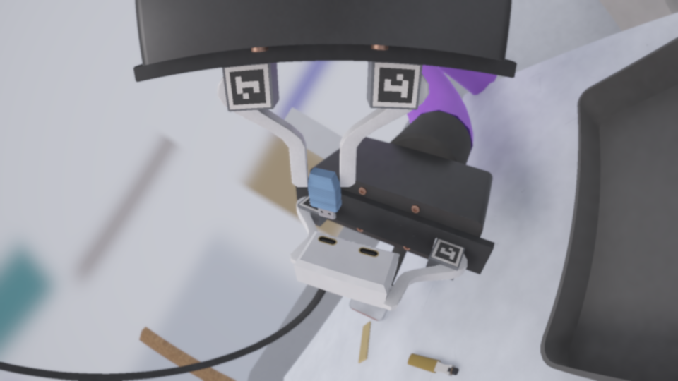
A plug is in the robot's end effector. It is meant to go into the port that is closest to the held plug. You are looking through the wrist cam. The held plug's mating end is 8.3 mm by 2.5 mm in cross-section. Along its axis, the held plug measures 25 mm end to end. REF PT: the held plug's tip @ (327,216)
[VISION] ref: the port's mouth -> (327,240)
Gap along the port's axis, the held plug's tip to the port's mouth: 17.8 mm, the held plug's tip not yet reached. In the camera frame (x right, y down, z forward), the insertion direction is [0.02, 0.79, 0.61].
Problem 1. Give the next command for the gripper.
Swing the plug's tail end 2° right and 4° to the far side, pivoting on its tip. Move the plug 0.7 mm left and 1.0 mm to the far side. Then slide it straight in.

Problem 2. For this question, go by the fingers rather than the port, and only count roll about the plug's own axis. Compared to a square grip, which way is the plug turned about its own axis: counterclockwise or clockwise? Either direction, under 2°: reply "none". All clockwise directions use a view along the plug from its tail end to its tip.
clockwise

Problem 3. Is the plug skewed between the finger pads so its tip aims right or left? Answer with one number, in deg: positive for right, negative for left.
3

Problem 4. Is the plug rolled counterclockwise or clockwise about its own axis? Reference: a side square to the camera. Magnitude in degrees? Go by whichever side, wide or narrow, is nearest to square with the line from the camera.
clockwise, 29°

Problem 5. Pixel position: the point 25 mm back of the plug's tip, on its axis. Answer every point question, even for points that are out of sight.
(322,173)

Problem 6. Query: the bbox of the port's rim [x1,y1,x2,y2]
[318, 236, 336, 244]

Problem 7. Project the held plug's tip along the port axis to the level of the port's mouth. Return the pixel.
(328,241)

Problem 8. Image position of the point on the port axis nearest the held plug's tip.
(325,214)
